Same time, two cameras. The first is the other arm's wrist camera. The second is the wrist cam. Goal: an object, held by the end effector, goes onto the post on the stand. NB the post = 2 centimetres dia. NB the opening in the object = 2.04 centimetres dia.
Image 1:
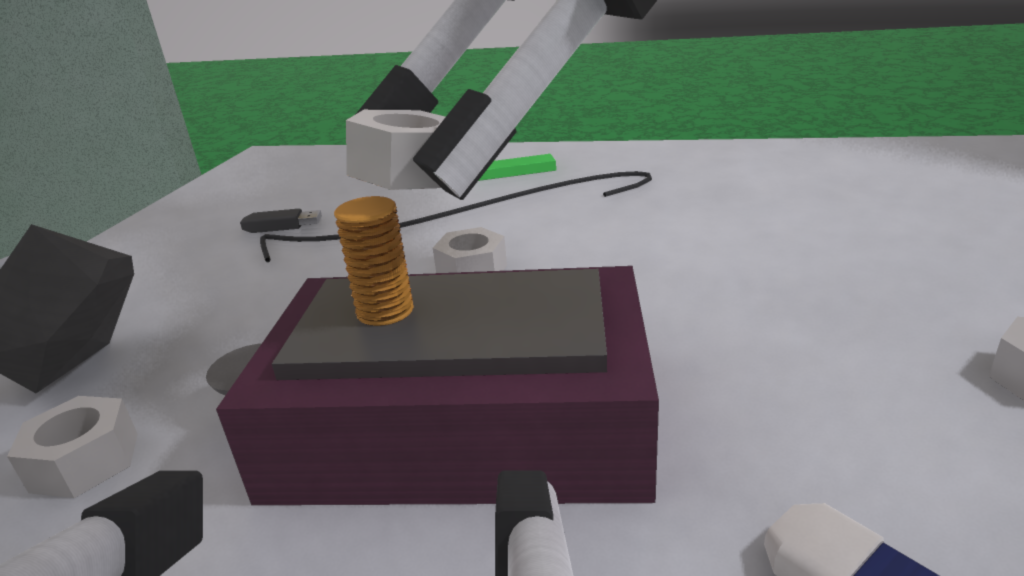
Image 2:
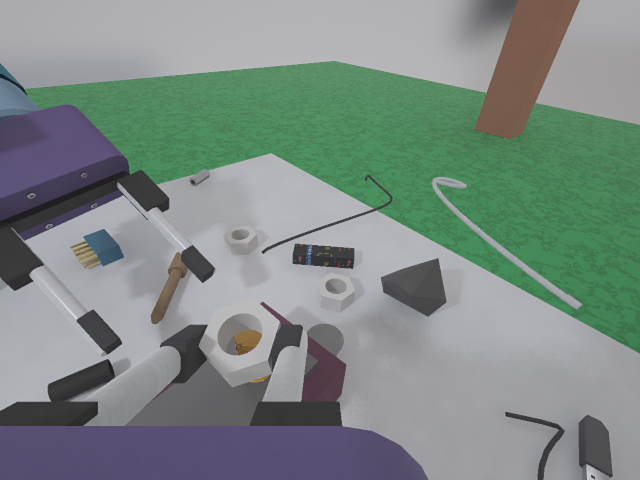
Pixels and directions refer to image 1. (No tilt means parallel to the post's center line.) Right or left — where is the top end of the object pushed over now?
It is pushed over to the right.
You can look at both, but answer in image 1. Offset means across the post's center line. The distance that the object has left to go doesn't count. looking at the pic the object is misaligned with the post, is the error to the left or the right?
to the right
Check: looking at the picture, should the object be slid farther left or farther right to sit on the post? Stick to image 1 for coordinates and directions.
Farther left
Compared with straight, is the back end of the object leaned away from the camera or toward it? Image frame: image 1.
Away from the camera
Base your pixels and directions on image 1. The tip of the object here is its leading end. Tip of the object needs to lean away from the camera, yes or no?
Yes
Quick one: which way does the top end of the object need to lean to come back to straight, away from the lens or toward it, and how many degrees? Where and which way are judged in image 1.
Toward the lens, 2°
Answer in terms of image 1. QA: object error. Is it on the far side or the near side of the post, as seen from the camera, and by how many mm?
Far side, 7 mm
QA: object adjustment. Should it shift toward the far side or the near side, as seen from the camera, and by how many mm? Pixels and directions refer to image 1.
Near side, 7 mm
